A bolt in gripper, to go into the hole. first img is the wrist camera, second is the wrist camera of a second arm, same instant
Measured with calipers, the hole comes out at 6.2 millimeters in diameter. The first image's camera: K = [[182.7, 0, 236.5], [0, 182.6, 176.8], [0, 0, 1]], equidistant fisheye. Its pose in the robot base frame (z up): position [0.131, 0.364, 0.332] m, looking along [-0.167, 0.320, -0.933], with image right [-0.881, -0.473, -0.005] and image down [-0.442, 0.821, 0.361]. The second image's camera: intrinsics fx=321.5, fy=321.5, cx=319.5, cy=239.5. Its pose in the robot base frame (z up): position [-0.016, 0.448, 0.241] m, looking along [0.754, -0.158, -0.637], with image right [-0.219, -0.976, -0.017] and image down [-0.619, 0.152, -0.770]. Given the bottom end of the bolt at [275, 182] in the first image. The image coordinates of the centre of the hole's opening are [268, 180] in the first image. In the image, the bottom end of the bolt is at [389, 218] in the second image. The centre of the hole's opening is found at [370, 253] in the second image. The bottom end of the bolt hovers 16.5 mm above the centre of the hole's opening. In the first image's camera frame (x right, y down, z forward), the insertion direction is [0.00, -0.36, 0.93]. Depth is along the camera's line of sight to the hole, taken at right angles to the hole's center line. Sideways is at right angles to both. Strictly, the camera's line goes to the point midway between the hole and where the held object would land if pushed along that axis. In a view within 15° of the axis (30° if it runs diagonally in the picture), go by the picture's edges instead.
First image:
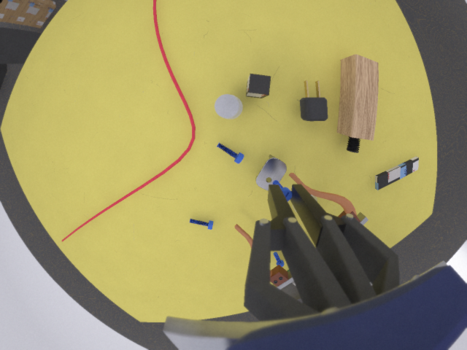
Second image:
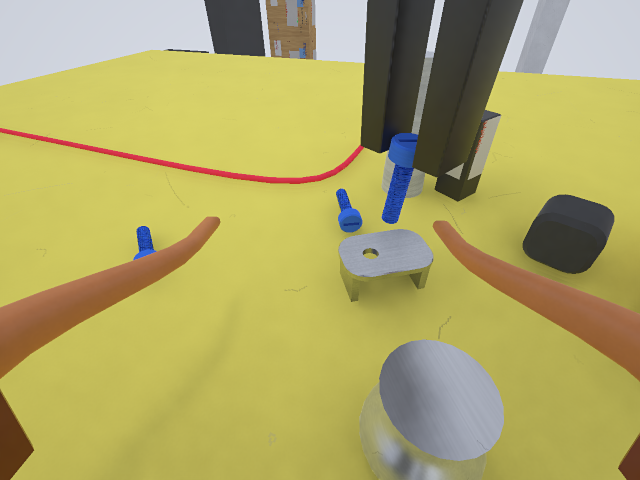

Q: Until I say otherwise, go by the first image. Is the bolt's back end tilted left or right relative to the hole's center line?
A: right
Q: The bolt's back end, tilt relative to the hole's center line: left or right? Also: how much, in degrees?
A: right, 6.0°
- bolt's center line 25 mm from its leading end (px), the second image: [407, 154]
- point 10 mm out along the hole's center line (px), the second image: [372, 233]
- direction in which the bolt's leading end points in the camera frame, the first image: [-0.10, -0.34, 0.93]
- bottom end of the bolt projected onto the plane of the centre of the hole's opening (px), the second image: [384, 253]
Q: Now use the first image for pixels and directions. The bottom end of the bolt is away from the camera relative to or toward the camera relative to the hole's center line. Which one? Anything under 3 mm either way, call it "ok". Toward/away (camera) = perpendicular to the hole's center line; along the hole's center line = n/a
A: ok
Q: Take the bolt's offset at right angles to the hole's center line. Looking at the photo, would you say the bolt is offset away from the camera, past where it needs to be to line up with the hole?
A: No
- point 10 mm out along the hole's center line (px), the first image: [270, 183]
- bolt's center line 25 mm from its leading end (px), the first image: [284, 193]
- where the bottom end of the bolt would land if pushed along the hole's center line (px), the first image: [272, 176]
